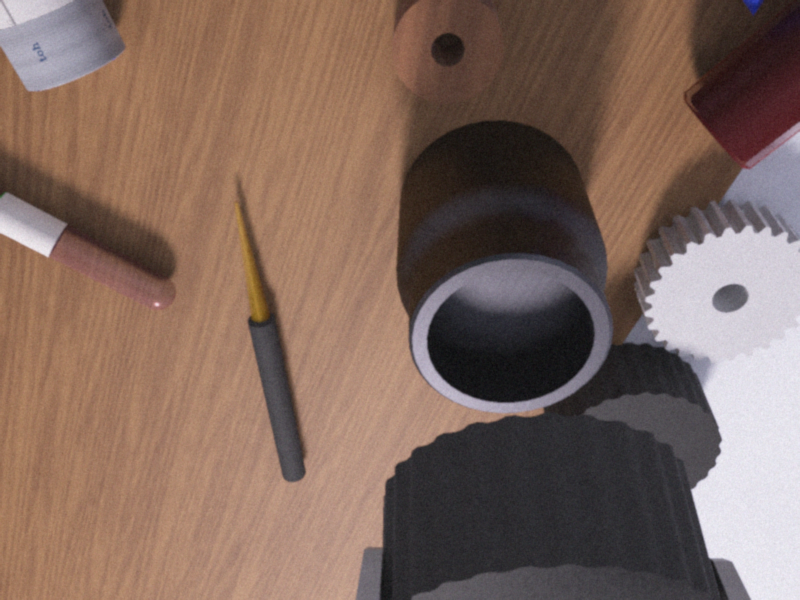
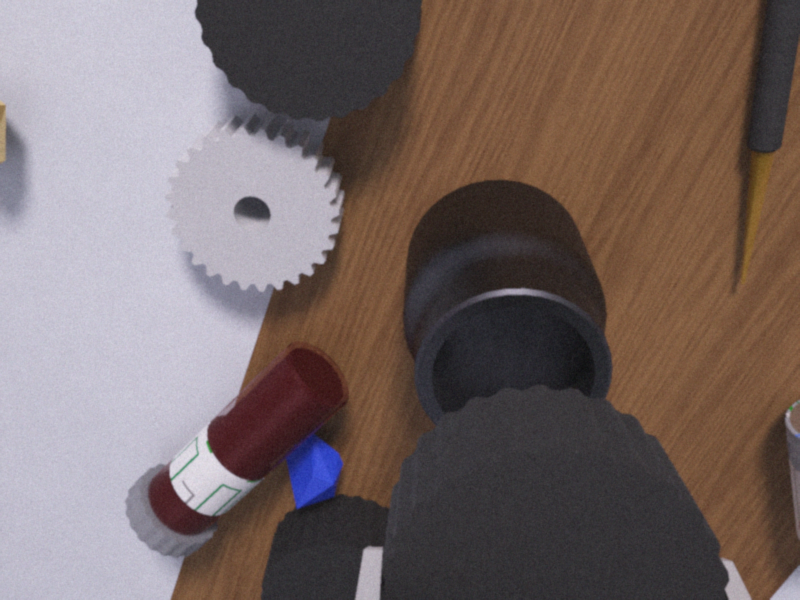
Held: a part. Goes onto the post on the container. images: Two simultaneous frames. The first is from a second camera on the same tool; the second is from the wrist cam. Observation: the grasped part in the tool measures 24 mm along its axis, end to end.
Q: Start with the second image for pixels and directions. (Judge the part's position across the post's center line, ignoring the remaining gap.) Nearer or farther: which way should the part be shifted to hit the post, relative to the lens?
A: Nearer

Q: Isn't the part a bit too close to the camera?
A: No

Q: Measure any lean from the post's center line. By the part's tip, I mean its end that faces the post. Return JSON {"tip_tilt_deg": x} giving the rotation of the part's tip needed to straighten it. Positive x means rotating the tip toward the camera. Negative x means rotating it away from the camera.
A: {"tip_tilt_deg": 12.3}

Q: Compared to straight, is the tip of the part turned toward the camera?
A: No

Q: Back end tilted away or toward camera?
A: toward
